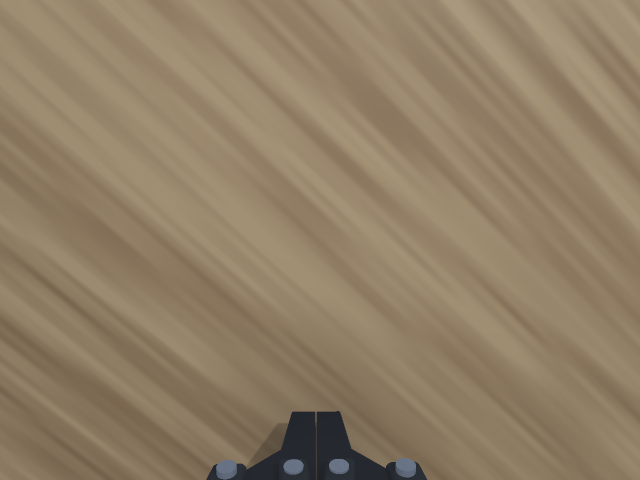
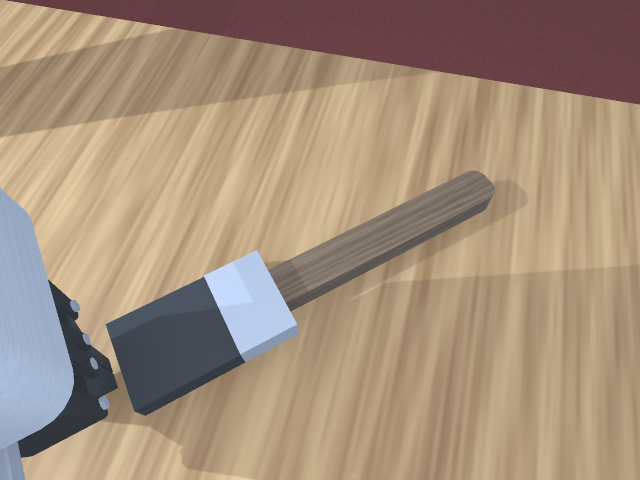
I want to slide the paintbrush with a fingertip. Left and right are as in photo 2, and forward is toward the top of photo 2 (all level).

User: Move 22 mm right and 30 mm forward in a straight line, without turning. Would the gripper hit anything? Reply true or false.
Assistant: true
